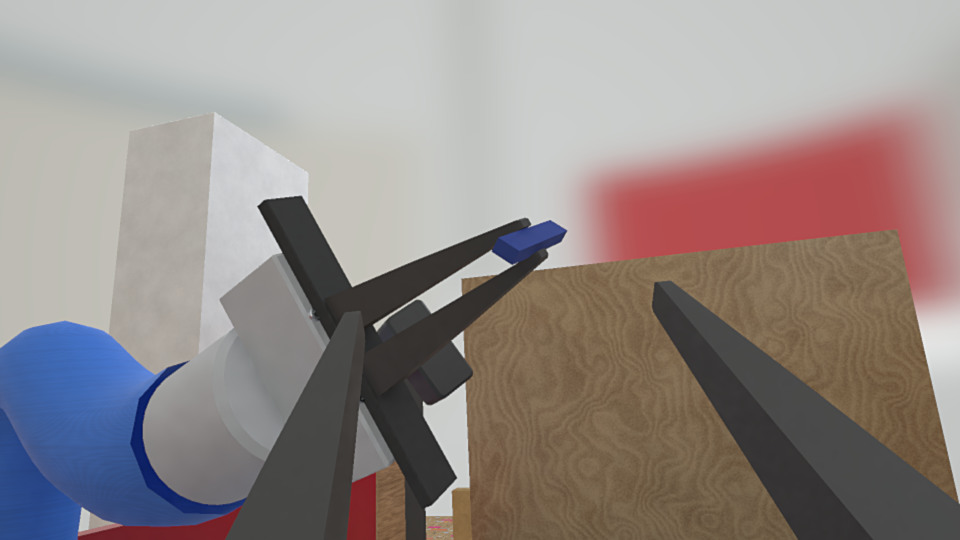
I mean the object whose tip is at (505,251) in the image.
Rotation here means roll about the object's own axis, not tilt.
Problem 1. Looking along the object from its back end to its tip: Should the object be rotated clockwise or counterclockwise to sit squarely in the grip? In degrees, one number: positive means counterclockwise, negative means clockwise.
+30
